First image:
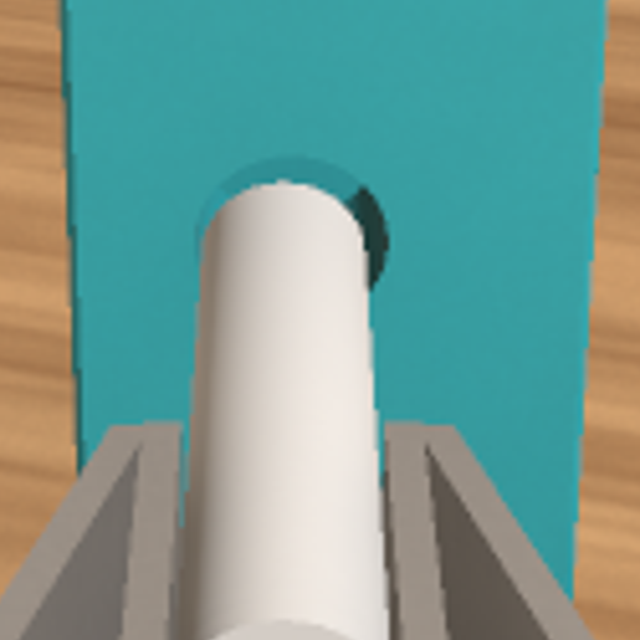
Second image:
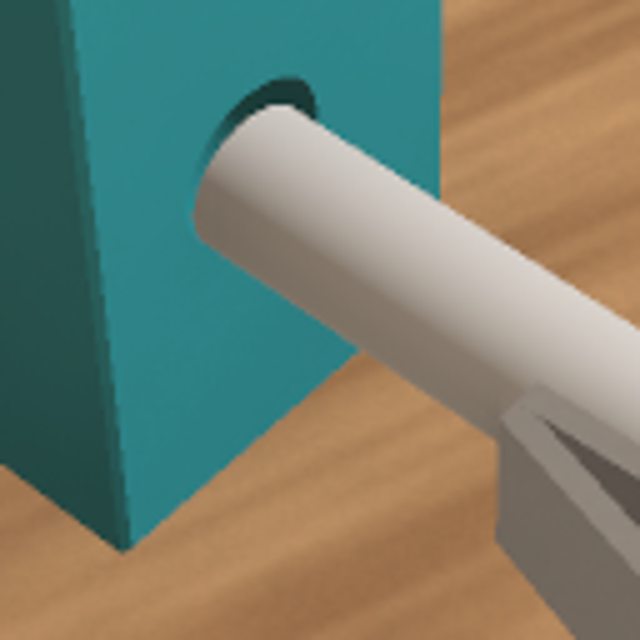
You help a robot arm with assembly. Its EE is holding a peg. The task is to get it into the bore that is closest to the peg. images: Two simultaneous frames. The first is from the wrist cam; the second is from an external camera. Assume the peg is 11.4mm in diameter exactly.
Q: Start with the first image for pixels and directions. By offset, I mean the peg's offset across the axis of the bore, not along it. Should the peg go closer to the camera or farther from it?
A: Closer

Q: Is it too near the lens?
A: No
